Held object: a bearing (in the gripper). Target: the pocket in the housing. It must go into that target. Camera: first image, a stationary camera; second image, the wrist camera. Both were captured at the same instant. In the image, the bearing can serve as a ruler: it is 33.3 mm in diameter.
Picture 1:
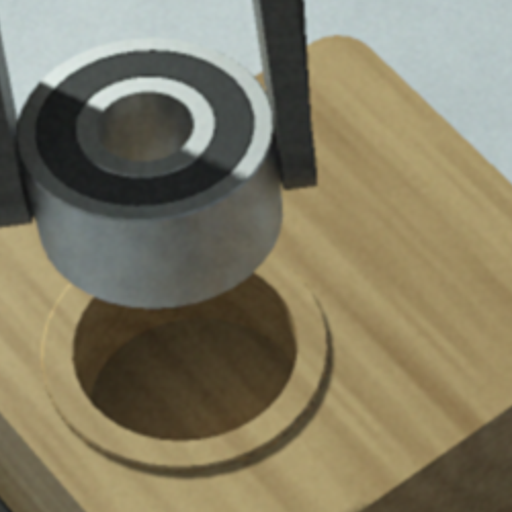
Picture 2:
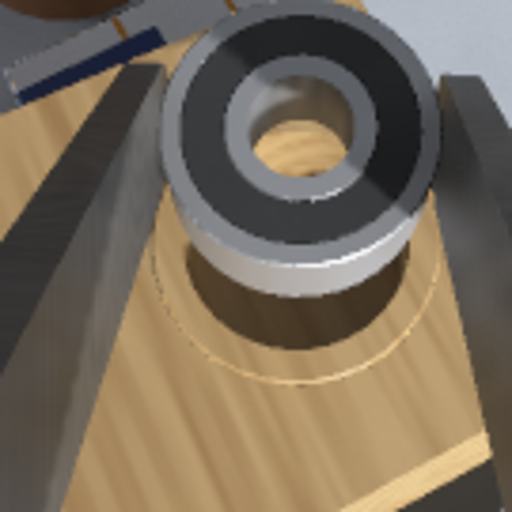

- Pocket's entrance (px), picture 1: (185, 345)
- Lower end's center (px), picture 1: (161, 214)
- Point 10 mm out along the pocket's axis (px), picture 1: (178, 306)
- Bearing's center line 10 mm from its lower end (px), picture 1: (151, 162)
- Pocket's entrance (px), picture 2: (296, 236)
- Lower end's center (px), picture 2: (299, 166)
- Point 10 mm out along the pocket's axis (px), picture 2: (297, 213)
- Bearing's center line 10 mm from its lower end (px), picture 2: (300, 142)
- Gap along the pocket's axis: 30 mm
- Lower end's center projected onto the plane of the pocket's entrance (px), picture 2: (296, 241)
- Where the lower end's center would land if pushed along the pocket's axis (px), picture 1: (184, 341)
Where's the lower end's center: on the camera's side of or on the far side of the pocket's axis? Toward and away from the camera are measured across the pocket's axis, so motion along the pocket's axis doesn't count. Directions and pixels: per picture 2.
Camera's side
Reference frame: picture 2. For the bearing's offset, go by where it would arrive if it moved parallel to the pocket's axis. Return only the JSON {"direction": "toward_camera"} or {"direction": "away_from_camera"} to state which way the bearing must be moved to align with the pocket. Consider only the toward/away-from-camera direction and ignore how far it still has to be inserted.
{"direction": "away_from_camera"}
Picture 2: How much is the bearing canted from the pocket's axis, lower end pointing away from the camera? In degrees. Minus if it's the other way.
5
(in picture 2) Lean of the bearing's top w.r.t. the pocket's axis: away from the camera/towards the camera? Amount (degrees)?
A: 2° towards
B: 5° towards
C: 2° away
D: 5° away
B
